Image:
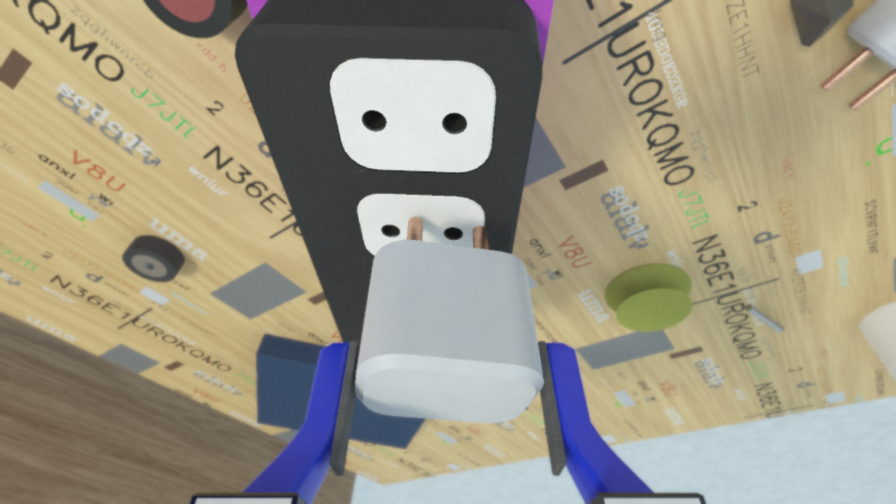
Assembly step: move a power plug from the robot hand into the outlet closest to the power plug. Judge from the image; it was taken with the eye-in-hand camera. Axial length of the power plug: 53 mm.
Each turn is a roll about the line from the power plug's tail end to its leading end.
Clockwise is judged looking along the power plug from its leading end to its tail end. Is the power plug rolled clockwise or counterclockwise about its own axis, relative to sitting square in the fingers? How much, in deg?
counterclockwise, 11°
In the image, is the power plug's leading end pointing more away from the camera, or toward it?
away
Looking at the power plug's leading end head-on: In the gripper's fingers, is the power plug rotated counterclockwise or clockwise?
counterclockwise
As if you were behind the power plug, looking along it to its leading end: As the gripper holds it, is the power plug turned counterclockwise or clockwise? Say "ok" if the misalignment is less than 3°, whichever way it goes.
clockwise
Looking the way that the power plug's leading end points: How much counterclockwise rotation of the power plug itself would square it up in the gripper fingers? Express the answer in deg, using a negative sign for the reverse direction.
+11
